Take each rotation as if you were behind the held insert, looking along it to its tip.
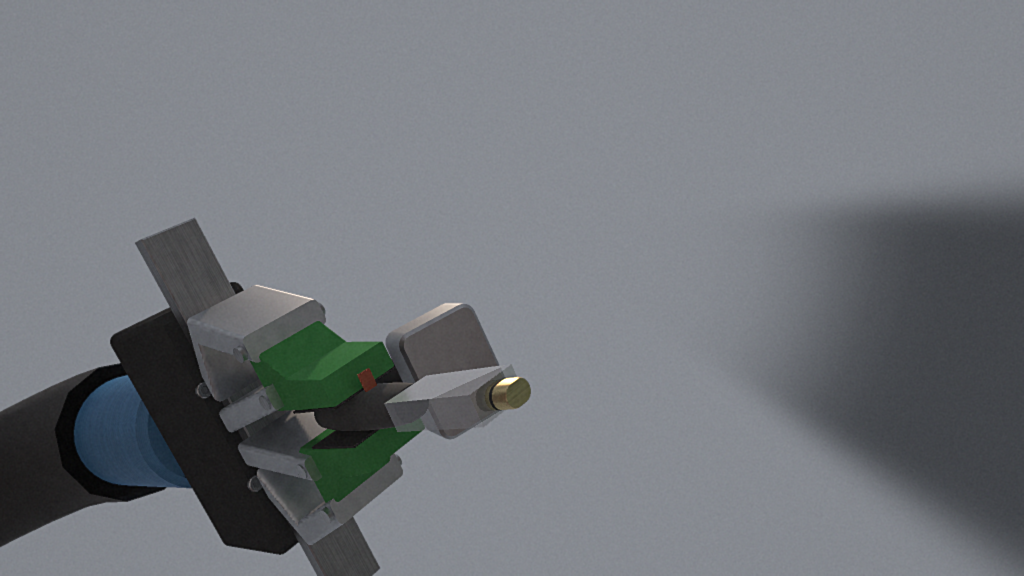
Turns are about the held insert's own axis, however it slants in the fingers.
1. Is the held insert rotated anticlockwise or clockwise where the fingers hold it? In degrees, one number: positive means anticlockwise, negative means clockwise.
1.9

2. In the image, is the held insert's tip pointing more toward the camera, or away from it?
Toward

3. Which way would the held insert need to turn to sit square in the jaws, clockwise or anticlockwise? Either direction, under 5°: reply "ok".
ok
